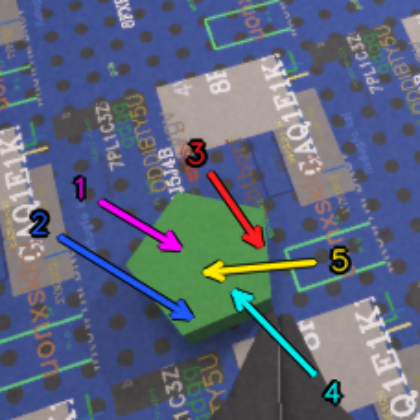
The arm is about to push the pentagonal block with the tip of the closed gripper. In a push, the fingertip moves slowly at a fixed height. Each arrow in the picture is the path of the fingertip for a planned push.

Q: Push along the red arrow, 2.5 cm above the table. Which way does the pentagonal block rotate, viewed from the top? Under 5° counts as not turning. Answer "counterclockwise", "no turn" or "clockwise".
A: clockwise
